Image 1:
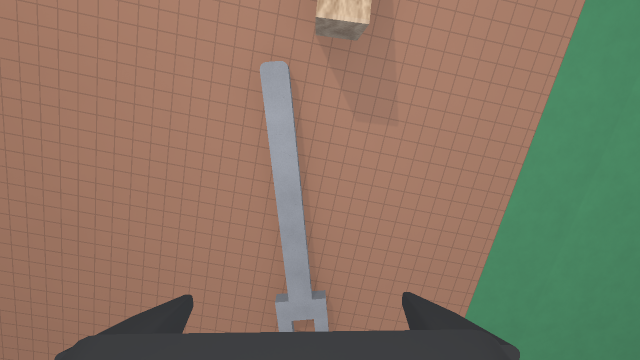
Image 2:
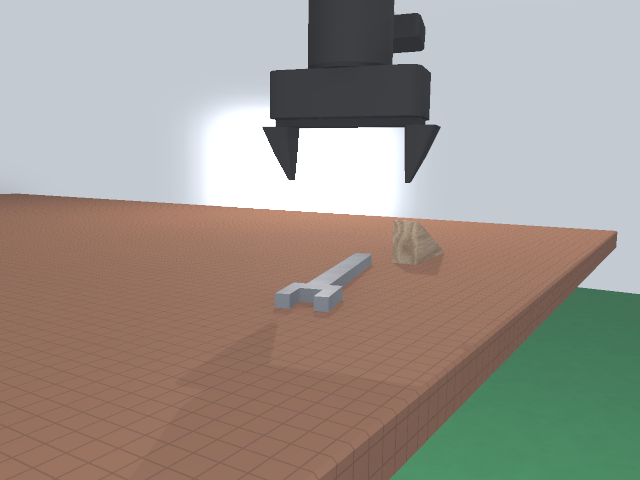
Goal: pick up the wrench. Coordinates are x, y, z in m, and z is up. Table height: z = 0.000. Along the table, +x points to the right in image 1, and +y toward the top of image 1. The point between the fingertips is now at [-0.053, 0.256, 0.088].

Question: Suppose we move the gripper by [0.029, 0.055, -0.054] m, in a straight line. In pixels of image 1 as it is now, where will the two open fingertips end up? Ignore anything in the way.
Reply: [266, 163] and [431, 162]

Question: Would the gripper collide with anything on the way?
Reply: No.
